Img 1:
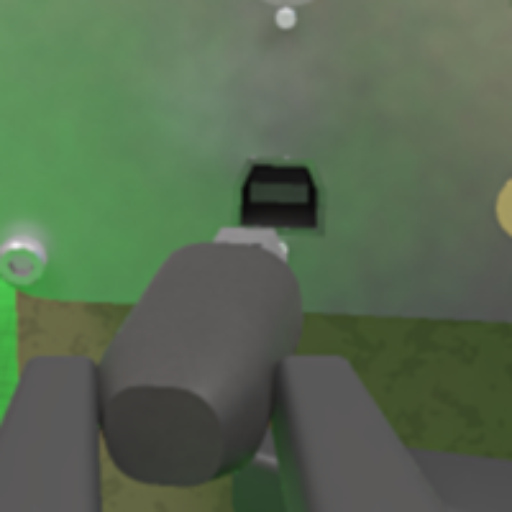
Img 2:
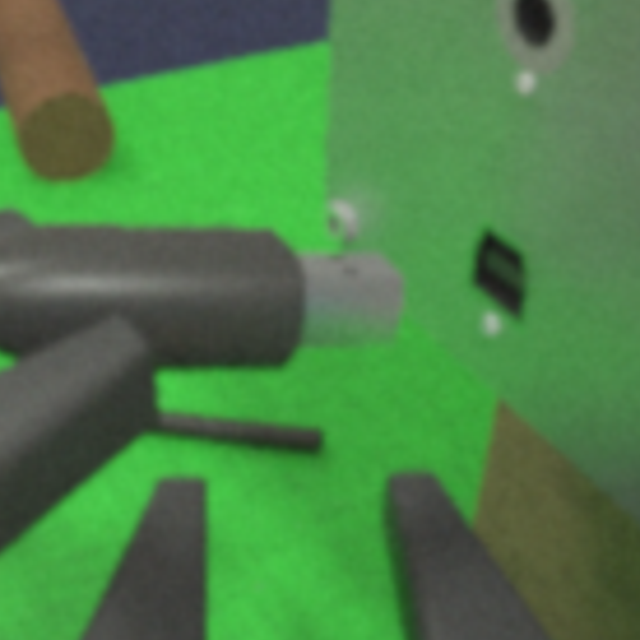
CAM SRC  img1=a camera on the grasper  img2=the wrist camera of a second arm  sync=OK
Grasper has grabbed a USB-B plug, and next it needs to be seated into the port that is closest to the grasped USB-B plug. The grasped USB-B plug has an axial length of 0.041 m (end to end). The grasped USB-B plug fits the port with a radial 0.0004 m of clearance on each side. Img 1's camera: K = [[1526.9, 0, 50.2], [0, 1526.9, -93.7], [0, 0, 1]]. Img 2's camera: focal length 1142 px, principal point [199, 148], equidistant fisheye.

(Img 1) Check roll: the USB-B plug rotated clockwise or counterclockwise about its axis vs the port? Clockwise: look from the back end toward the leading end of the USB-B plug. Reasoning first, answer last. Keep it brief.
Across its leading end, its midline runs from [212, 259] to [287, 262]
Matched to the port, that would run from [212, 256] to [287, 266]
So it's rolled about 6° counterclockwise
So: counterclockwise
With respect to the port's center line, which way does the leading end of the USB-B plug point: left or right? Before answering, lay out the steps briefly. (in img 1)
Leading end at [249, 261]
30 mm back along its center line: [191, 378]
If it were straight, that would be at [254, 444]
The difference has a component of 59.7 px left
At about 11.48 px/mm, that's 59.7 / 11.48 = 5.2 mm
Its back end leans asin(5.2 / 30) = 10° that way, so its leading end points right
So: right
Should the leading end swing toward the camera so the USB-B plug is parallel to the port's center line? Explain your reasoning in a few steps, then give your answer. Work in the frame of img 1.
Leading end at [249, 261]
30 mm back along its center line: [191, 378]
If it were straight, that would be at [254, 444]
The difference has a component of 58.4 px toward the camera
At about 9.67 px/mm, that's 58.4 / 9.67 = 6.0 mm
Its back end leans asin(6.0 / 30) = 12° that way, so its leading end points away from the camera
So: yes
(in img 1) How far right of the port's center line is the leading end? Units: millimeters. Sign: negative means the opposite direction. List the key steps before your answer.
Leading end at [249, 261], port at [279, 196]
Gap along the axis ≈ 12.5 mm
Pushed straight in, it lands at [248, 202]
Its miss has a component of 31.1 px left
Scale that way ≈ 8.88 px/mm
Offset = 31.1 / 8.88 = 3.5 mm
So: -3.5
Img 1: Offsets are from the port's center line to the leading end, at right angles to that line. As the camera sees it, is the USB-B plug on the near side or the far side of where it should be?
the far side
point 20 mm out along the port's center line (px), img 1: [285, 294]
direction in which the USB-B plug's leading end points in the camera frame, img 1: [0.29, -0.12, 0.95]
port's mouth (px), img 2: [500, 272]
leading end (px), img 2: [385, 296]
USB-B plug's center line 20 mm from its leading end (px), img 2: [201, 297]
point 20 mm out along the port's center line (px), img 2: [342, 326]
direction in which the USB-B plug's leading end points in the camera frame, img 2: [0.95, 0.04, 0.32]
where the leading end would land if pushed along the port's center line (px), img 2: [479, 264]
